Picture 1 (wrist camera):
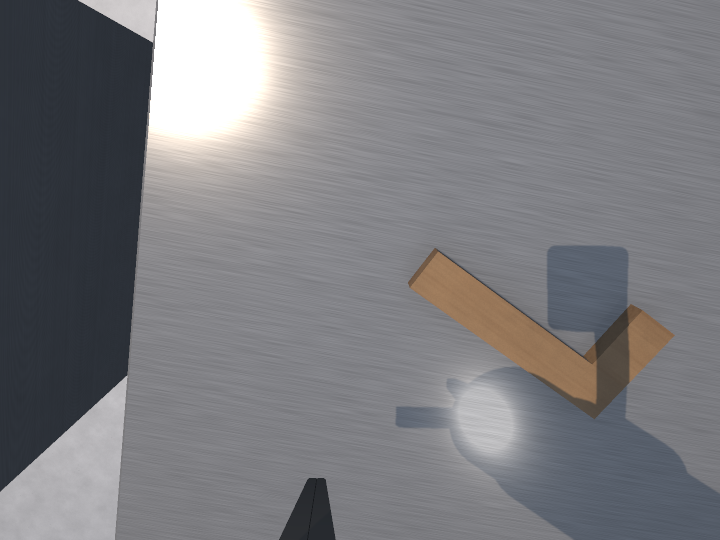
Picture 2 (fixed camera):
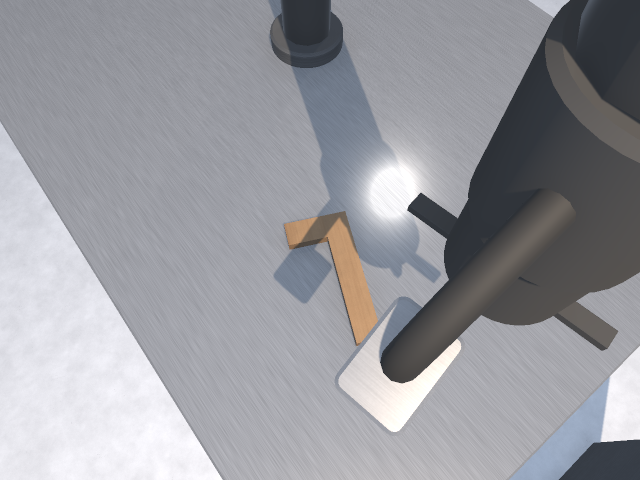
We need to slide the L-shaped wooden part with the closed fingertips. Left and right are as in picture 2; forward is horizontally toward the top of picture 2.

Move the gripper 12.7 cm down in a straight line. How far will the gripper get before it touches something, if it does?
All the way
